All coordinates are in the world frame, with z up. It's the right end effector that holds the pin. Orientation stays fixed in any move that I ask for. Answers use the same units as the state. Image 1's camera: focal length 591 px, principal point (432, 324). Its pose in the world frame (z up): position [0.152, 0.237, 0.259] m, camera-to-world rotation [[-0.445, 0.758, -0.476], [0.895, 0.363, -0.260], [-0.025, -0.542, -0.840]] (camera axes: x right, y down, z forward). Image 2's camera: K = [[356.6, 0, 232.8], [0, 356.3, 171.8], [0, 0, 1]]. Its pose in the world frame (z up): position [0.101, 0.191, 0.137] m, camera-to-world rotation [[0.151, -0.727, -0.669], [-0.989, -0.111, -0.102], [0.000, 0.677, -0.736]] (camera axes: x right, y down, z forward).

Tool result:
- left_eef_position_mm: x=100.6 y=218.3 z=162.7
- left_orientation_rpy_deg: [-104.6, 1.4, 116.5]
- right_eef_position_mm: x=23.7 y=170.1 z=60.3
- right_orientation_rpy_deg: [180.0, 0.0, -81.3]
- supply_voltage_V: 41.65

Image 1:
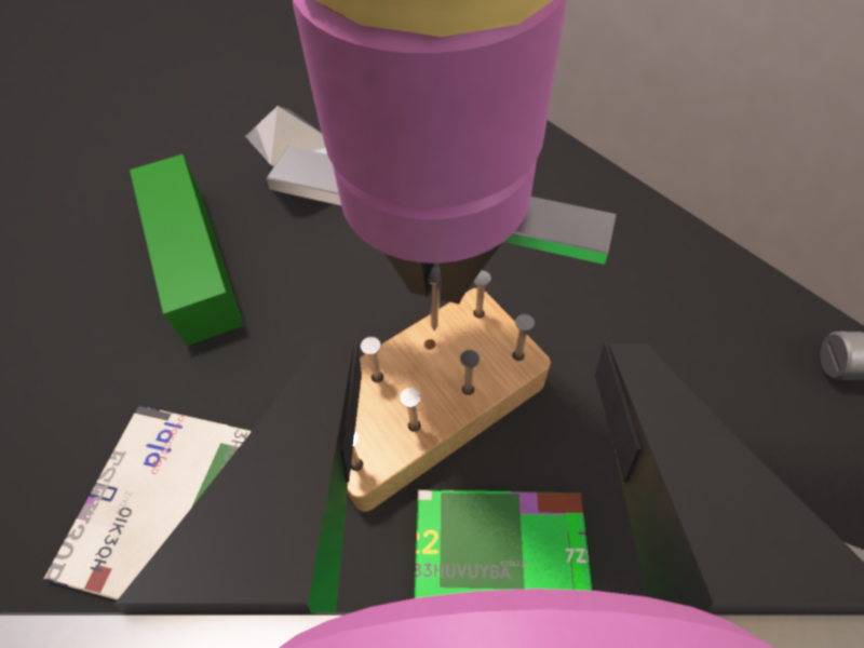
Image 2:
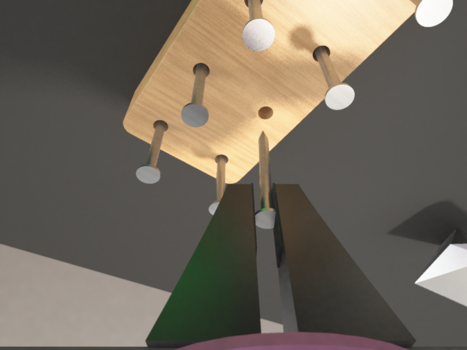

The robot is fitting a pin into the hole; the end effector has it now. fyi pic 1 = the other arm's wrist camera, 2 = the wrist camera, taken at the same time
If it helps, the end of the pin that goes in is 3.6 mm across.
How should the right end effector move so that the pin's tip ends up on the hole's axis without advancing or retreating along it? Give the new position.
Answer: x=27.1 y=169.3 z=60.3
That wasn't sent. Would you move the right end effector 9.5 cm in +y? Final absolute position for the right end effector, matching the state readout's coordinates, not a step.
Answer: x=23.7 y=265.1 z=60.3
